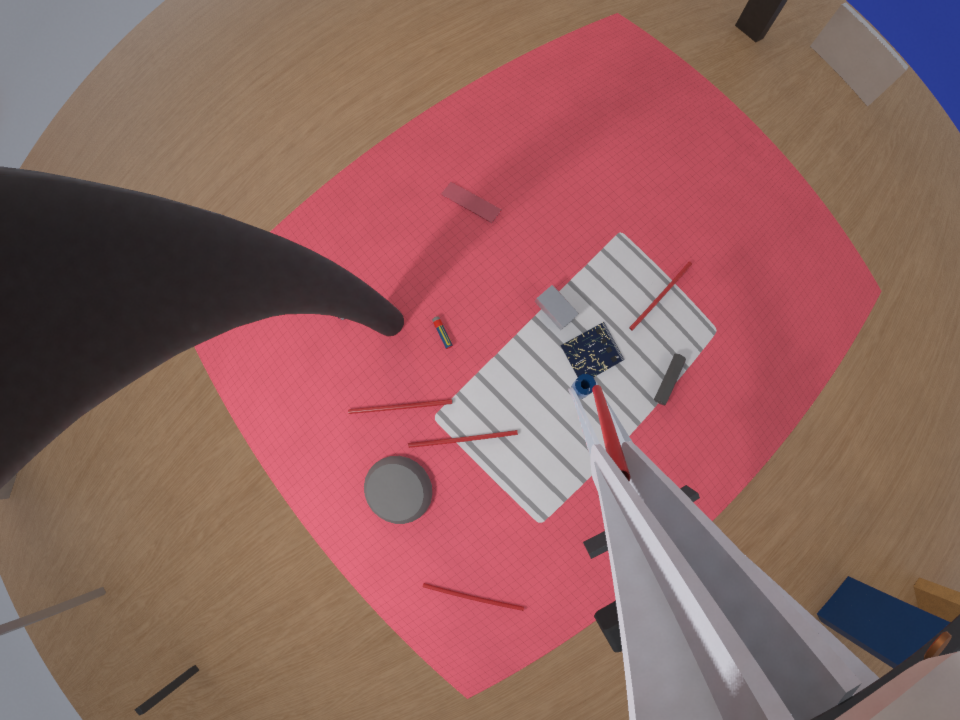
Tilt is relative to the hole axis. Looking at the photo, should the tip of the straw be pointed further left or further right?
It should be pointed further left.
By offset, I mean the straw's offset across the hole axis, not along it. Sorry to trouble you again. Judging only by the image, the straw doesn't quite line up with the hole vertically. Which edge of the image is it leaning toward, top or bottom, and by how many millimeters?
Bottom, 5.5 mm
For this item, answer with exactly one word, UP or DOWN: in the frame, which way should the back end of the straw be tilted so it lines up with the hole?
UP
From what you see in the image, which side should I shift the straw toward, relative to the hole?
The left
